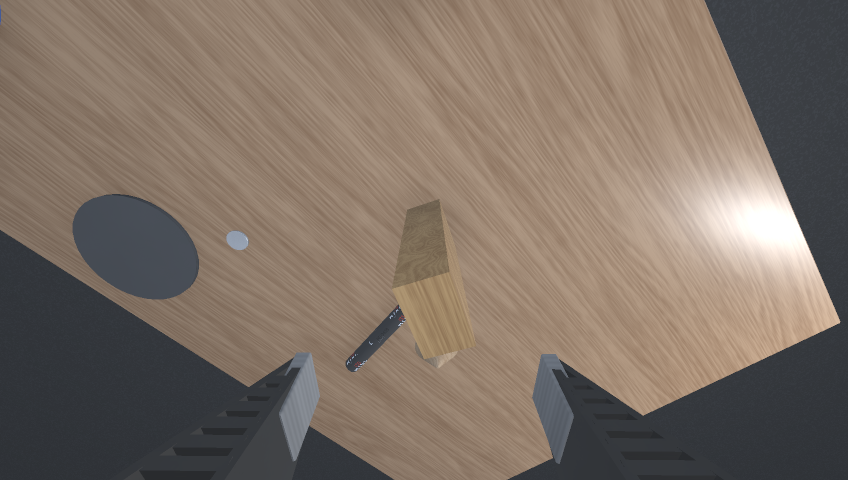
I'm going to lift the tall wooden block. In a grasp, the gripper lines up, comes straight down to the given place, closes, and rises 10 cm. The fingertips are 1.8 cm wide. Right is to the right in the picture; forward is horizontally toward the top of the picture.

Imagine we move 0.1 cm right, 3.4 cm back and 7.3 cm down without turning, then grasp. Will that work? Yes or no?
Yes
